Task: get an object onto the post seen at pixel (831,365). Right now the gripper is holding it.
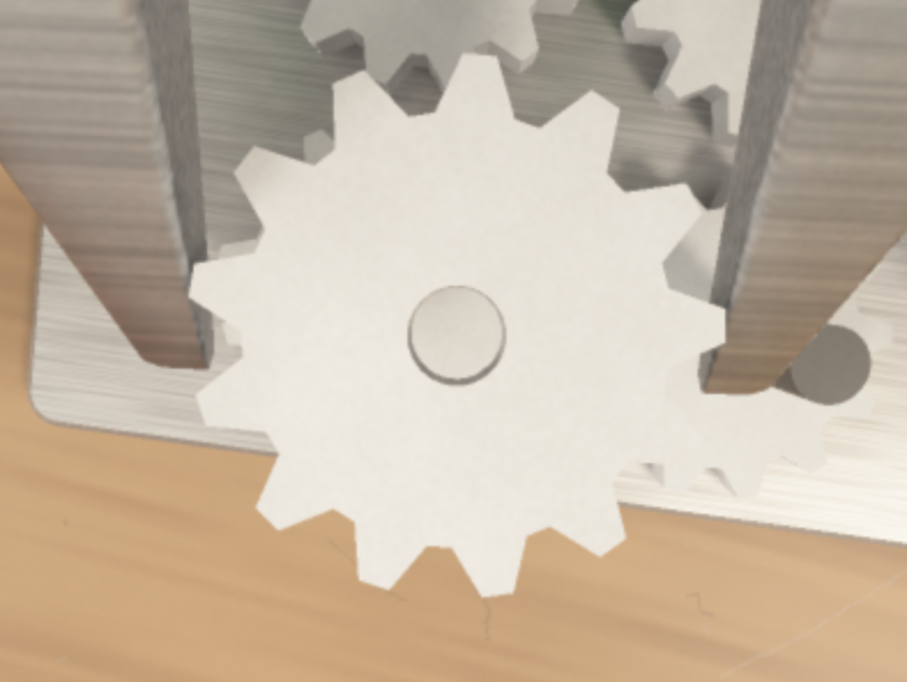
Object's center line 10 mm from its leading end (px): (456, 335)
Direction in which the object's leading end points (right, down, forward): [0.00, -0.17, 0.99]
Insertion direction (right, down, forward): [0.00, -0.19, 0.98]
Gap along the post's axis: 10.6 mm
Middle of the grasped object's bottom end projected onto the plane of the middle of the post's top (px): (457, 328)
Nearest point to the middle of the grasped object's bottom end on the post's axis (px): (864, 373)
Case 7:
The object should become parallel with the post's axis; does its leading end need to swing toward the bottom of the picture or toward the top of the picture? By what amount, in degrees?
1° up
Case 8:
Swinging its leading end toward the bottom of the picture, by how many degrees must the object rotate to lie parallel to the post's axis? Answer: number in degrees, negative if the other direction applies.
-1
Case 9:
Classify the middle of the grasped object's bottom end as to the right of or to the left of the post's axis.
Left
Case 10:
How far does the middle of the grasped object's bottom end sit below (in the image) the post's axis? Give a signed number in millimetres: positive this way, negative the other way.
-3.7
